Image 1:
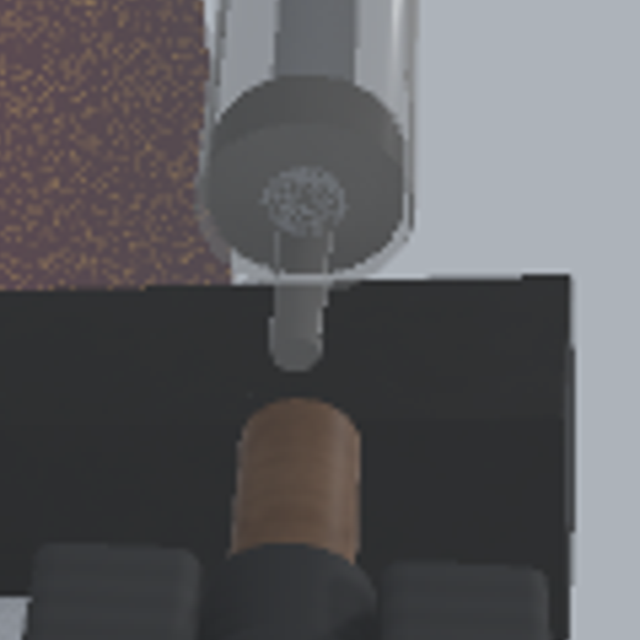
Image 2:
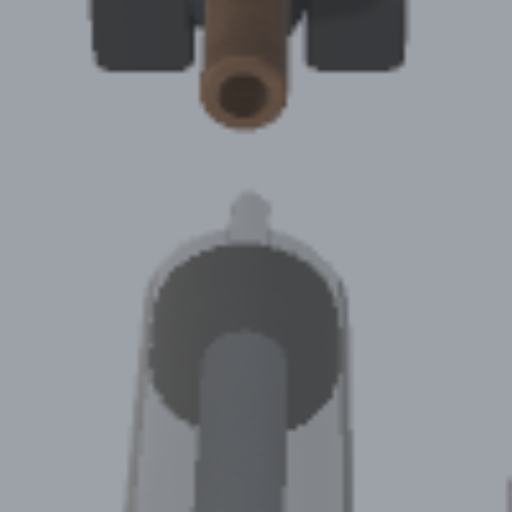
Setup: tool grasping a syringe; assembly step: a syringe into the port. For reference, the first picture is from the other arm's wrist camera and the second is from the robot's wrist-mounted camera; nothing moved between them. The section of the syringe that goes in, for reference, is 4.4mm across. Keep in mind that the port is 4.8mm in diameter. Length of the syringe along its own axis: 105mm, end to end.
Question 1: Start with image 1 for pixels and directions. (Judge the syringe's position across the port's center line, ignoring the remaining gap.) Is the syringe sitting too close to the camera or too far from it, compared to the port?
Too far
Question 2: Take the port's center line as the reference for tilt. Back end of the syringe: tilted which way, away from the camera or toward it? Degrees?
Toward the camera, 5.1°
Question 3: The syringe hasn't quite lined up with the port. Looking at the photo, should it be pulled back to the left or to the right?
It should be pulled back to the right.
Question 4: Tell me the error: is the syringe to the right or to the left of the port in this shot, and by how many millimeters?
To the left, 1 millimeter
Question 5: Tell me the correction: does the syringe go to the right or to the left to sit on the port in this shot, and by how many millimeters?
To the right, 1 millimeter
